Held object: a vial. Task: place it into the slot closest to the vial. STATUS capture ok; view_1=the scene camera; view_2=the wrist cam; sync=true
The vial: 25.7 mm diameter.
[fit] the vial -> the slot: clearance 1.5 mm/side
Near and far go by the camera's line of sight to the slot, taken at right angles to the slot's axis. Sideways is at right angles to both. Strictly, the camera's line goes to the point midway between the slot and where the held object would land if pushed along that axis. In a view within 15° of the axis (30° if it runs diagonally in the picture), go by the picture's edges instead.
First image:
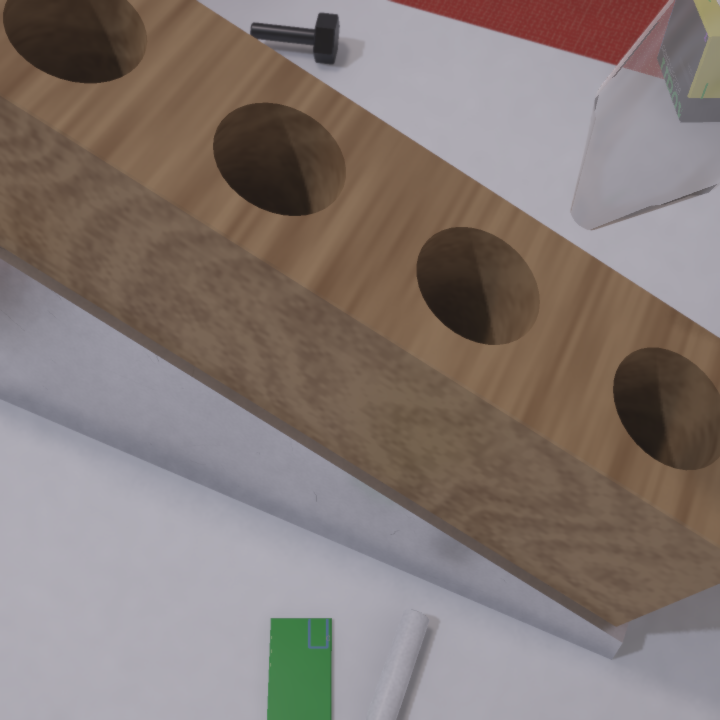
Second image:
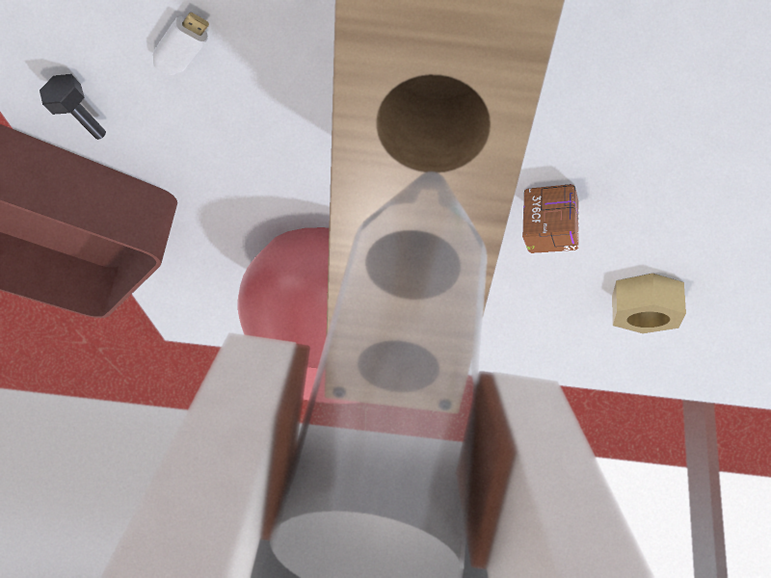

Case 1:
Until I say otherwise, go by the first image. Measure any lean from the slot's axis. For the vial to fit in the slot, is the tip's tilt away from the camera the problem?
No

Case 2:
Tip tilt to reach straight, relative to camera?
3° away from the camera.

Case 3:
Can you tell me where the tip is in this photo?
(585, 216)

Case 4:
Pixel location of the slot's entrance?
(479, 284)

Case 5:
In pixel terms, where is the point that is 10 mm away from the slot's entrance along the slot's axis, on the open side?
(500, 259)

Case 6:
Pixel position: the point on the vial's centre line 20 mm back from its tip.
(649, 145)

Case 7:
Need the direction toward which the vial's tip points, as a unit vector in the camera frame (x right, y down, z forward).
[-0.37, 0.48, 0.80]

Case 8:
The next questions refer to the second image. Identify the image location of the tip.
(431, 184)

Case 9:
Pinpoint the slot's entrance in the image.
(432, 126)

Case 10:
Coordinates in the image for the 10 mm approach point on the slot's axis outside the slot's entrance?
(431, 149)

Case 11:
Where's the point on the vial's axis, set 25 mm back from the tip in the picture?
(417, 263)

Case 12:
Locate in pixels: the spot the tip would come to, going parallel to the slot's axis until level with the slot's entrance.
(437, 103)

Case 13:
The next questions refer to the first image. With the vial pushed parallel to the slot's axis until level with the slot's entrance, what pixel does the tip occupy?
(504, 302)

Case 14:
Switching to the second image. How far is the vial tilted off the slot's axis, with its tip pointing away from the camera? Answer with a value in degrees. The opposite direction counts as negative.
0
